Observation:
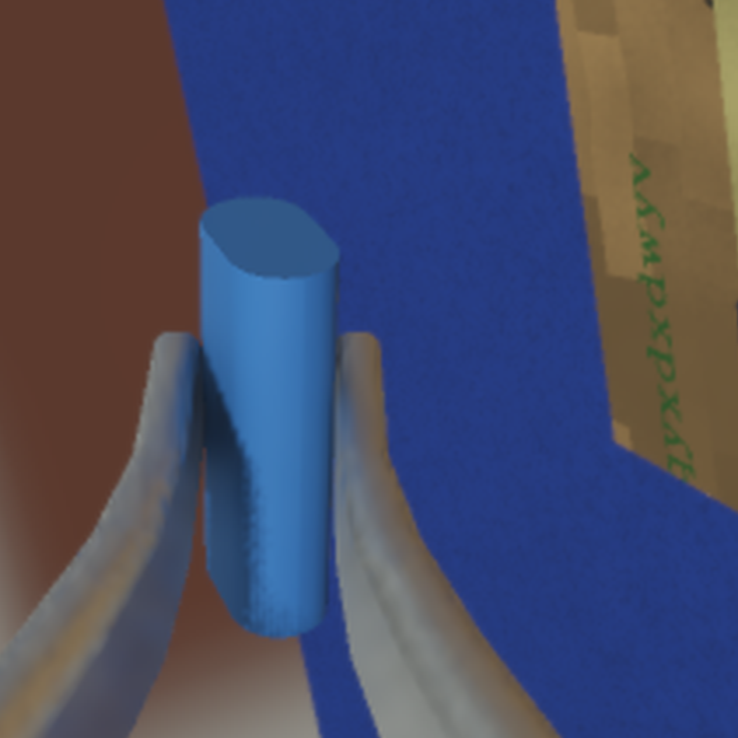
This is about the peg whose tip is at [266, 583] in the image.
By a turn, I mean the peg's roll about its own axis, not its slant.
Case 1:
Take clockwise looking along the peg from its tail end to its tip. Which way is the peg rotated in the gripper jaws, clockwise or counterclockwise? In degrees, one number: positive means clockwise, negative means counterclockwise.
-23
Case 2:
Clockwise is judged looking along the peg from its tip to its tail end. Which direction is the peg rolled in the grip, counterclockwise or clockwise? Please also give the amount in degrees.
23° clockwise
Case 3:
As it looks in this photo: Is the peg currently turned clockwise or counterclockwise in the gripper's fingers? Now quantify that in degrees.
23° counterclockwise
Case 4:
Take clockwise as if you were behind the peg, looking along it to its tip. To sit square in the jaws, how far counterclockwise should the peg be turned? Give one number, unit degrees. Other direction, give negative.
-23
